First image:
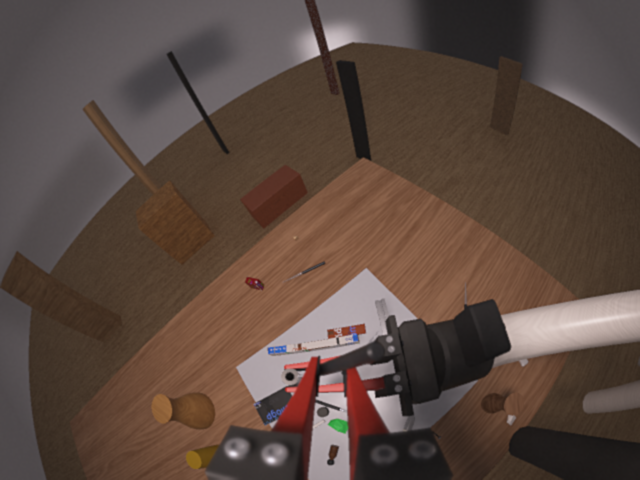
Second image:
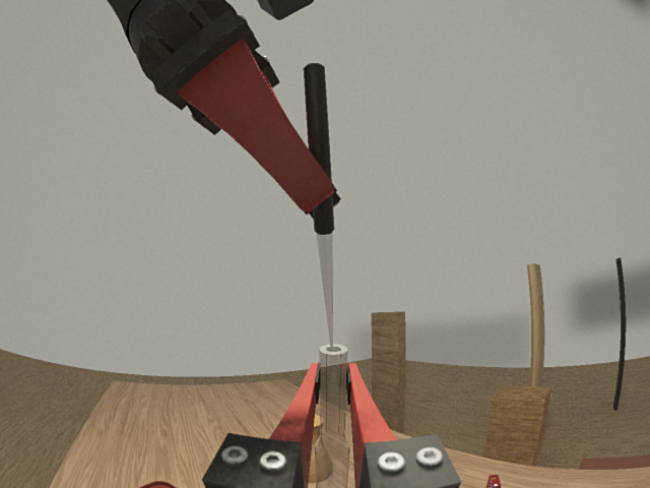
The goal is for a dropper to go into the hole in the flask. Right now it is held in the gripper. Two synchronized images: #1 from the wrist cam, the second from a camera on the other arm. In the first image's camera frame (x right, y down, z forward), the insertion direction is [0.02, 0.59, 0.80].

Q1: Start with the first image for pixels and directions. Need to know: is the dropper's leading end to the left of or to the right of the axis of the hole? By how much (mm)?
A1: 6.3 mm right
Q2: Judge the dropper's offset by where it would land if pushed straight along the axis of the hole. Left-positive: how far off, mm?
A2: -6.3 mm
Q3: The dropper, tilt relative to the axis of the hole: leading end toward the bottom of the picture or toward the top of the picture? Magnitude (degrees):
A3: 1° up
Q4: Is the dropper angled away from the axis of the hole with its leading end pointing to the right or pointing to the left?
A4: left
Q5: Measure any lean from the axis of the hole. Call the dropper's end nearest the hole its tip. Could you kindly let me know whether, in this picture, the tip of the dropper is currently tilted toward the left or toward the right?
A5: The tip is tilted toward the left.
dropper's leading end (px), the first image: [297, 376]
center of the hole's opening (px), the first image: [289, 376]
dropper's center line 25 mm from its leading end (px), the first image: [307, 374]
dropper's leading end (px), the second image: [331, 346]
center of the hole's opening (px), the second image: [333, 349]
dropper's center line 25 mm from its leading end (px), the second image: [328, 298]
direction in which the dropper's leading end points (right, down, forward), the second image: [0.06, 0.94, 0.32]
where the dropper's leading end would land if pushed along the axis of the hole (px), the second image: [331, 354]
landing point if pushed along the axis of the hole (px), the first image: [298, 377]
